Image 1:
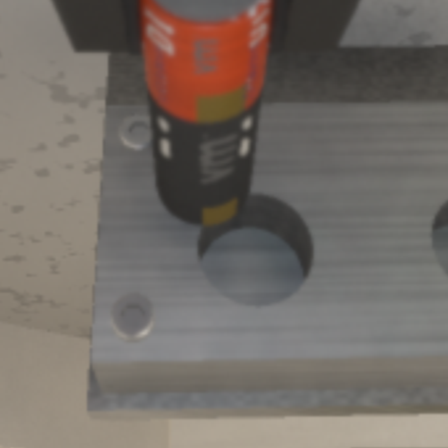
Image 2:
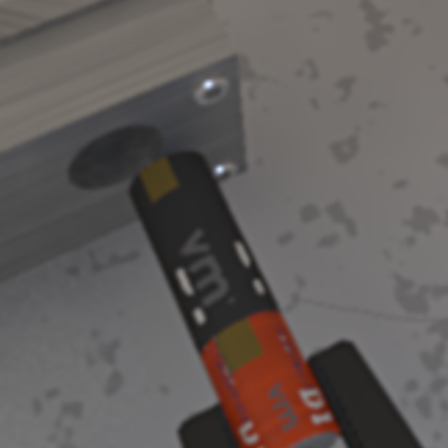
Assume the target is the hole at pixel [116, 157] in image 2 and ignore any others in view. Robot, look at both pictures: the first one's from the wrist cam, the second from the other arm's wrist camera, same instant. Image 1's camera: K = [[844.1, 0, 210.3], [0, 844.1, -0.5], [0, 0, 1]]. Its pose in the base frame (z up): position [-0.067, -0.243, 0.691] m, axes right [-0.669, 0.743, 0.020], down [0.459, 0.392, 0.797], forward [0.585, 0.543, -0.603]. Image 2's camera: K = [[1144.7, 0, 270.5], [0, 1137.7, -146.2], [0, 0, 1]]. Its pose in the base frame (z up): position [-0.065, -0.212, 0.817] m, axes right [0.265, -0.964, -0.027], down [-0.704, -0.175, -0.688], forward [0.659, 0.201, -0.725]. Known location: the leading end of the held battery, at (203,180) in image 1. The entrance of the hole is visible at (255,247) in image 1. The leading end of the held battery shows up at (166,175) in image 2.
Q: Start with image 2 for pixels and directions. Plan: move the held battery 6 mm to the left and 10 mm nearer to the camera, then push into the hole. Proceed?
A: Yes. It's already straight, so go ahead.
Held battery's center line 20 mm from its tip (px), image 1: (204,114)
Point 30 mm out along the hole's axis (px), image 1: (269,152)
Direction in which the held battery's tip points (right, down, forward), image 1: [-0.01, 0.60, 0.80]
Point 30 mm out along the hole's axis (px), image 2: (187,320)
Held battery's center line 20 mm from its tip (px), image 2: (214,277)
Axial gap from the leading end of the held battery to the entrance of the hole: 2 mm
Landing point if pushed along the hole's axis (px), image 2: (163,167)
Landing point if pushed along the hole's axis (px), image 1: (203,185)
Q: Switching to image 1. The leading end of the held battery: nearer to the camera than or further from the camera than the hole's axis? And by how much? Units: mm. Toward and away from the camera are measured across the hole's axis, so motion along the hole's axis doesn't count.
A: 9 mm further
